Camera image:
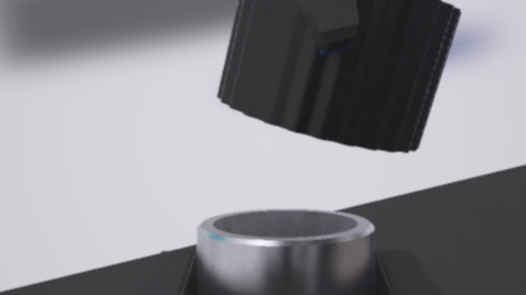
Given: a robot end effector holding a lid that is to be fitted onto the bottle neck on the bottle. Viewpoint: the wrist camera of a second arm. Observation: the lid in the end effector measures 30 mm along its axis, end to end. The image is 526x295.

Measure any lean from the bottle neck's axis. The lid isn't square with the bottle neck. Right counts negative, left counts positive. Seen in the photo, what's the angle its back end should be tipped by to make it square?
15°

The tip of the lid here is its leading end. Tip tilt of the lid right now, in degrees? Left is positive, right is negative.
+15°

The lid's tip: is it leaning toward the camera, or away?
away

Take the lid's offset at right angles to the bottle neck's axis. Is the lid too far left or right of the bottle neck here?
right

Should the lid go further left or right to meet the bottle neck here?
left
